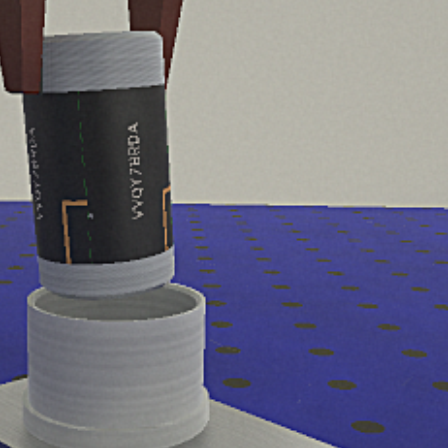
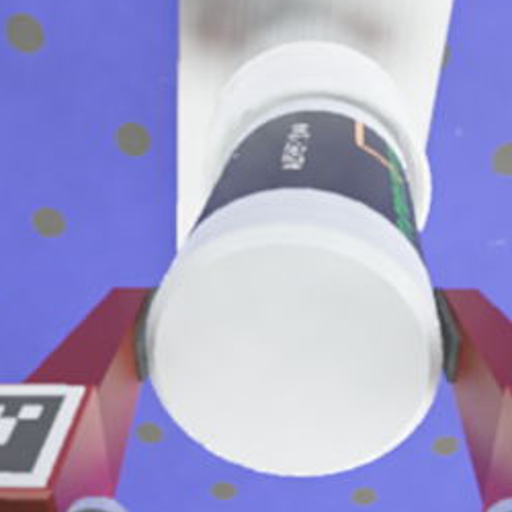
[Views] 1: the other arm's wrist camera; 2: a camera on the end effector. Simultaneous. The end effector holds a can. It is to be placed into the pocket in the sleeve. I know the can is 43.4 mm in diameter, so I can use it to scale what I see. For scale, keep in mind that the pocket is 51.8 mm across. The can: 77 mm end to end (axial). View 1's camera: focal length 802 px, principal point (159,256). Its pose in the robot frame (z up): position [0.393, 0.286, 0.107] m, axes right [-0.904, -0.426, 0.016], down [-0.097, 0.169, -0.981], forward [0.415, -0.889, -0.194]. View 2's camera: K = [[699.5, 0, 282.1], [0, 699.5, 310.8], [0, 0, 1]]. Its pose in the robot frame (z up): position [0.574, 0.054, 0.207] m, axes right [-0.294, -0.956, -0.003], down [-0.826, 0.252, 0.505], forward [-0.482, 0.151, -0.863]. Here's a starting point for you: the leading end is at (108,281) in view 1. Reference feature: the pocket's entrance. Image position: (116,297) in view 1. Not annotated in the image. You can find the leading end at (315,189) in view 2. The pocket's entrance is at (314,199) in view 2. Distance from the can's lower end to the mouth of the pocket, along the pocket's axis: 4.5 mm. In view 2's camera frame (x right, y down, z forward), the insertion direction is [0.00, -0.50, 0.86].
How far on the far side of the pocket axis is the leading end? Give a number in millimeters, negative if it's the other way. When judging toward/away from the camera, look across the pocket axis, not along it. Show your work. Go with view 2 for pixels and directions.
View 2: leading end at (315,189), pocket at (314,199)
View 1: leading end at (108,281), pocket at (116,297)
Let g be the gap along the axis, d the offset away from view 2's camera, and s the offset to the right in view 2
s ≈ 0.7 mm
In view 2 it looks -2.1 mm out along the axis: 0.36 g + 0.93 d = -2.1
In view 1 it looks 5.1 mm out along the axis: 0.97 g - 0.15 d + 0.19 s = 5.1
Solving: g = 4.5 mm, d = -4.0 mm
Answer: -4.0
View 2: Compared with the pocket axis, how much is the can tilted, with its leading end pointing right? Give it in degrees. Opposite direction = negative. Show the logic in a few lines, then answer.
Leading end at (315,189)
50 mm back along its center line: (302,284)
If it were straight, that would be at (326,290)
The difference has a component of 23.6 px left
At about 5.65 px/mm, that's 23.6 / 5.65 = 4.2 mm
Its back end leans asin(4.2 / 50) = 5° that way, so its leading end points right
Answer: 5
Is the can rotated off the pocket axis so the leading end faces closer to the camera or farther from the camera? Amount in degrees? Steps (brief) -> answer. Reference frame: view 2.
If it were straight, the can would be seen about 21° from end-on
It's seen about 19° from end-on
Its back end leans 21 - 19 = 2° closer to the camera, so its leading end points farther from the camera
Answer: Farther, 2 degrees
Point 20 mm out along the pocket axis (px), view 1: (117,236)
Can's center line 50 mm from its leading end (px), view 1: (96,125)
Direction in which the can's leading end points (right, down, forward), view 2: [0.09, -0.49, 0.87]
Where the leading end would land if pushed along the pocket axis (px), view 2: (315,183)
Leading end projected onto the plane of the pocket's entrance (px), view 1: (108,295)
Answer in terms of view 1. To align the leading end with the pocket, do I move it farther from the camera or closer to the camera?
Closer
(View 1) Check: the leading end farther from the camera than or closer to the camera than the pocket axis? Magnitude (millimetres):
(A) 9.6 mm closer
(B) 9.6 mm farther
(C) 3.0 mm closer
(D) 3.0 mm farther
D
